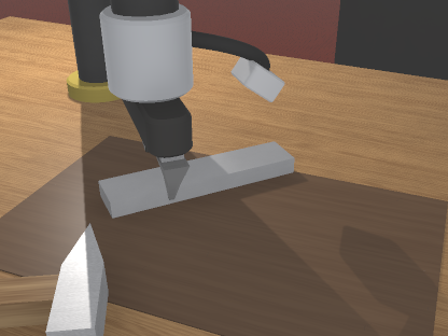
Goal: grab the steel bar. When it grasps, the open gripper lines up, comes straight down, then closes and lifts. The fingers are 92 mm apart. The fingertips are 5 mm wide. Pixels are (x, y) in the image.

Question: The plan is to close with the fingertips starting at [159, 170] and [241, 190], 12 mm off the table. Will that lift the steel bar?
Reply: No.
